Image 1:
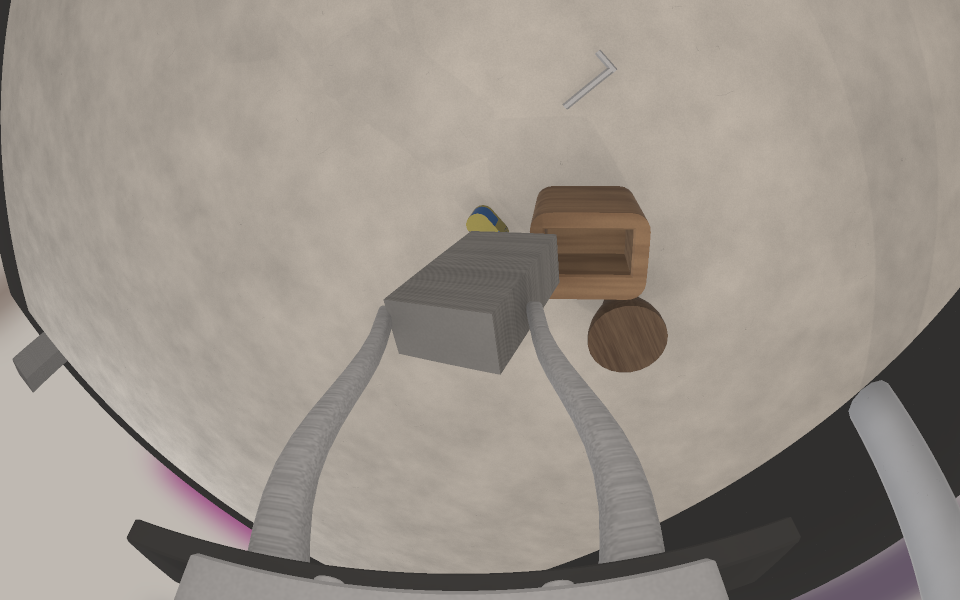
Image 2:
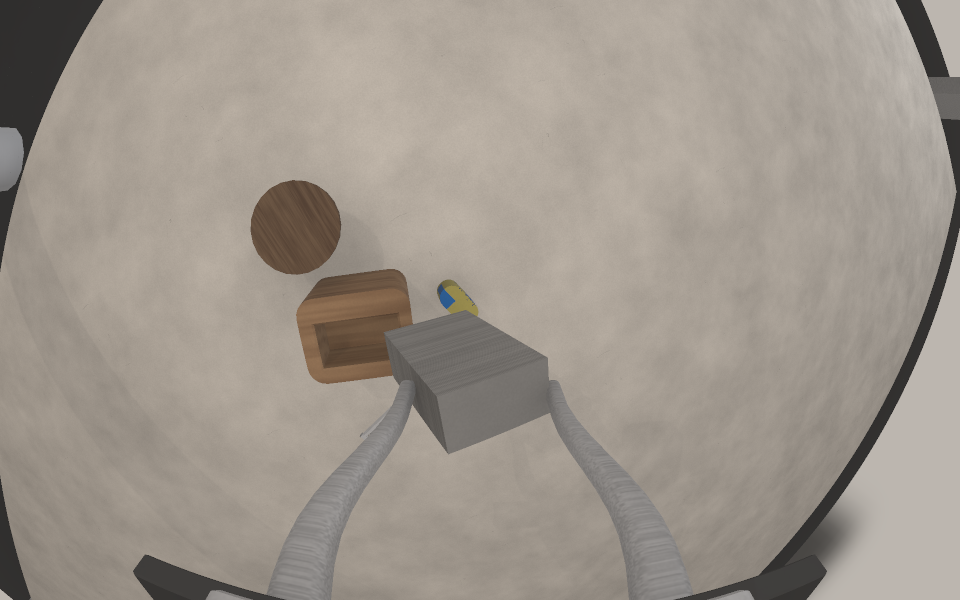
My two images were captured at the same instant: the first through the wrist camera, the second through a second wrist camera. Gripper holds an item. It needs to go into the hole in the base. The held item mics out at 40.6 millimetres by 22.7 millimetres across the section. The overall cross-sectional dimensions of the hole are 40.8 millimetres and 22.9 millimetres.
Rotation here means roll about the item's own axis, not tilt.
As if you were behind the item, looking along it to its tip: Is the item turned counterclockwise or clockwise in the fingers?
Counterclockwise

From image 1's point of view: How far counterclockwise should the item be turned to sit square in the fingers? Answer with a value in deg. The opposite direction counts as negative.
-7

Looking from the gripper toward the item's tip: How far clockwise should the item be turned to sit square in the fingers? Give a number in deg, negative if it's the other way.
7

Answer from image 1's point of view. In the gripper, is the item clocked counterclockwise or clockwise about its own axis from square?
Counterclockwise
